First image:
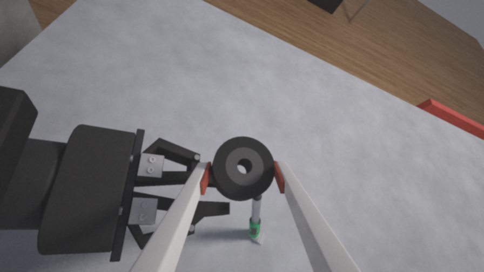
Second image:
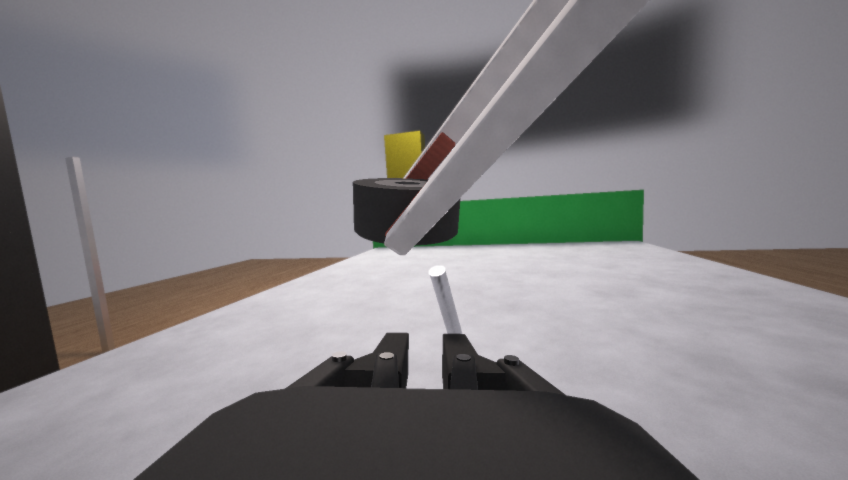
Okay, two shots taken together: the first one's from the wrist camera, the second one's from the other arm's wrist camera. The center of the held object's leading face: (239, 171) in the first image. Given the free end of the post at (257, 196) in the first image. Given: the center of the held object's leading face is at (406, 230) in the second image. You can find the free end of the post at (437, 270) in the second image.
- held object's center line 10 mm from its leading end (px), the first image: (242, 168)
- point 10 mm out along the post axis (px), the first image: (257, 190)
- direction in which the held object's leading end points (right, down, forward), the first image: [-0.20, 0.36, 0.91]
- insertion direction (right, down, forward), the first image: [0.02, 0.62, 0.79]
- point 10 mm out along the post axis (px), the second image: (431, 252)
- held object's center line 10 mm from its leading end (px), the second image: (407, 204)
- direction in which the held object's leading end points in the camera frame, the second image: [-0.04, 0.96, 0.28]
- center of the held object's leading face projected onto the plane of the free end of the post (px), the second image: (425, 290)
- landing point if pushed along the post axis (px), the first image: (240, 190)

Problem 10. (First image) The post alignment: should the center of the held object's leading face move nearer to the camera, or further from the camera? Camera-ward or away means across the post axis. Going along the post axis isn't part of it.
nearer

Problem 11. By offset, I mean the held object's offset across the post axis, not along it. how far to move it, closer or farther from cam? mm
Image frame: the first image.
closer, 4.8 mm

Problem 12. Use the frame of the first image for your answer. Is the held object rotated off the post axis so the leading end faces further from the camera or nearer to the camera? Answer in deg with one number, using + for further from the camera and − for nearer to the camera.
16

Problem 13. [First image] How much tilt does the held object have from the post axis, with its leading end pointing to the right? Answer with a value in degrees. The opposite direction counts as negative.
-13

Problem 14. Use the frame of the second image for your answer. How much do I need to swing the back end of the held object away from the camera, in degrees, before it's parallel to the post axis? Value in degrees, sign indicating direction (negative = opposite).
-10

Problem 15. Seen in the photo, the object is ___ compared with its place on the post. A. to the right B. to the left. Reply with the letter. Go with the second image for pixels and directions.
B

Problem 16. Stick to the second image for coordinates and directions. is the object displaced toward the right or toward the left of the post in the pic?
toward the left
